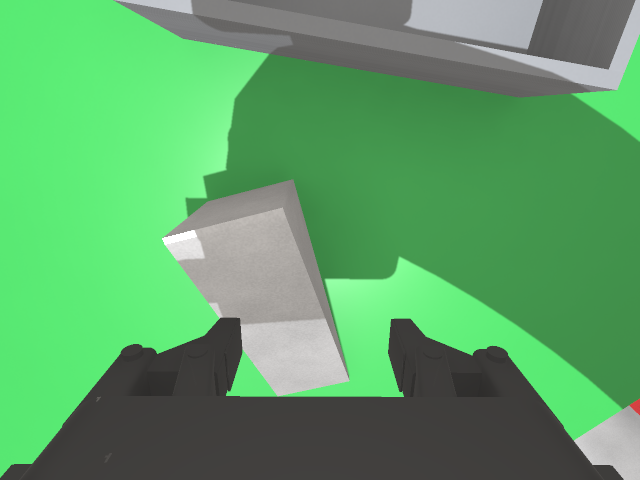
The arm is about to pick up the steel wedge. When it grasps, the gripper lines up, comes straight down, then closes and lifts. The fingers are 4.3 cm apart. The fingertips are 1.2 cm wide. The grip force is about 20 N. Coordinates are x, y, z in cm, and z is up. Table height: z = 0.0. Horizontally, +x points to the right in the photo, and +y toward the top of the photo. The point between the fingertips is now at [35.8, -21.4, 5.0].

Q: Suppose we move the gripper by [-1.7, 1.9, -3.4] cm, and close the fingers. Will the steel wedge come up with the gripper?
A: No

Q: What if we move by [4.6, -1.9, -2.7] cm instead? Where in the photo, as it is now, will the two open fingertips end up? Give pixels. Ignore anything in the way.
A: [381, 334] and [493, 334]

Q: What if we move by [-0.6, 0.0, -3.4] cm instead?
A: [243, 283] and [356, 284]

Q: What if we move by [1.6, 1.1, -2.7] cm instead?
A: [300, 264] and [422, 264]
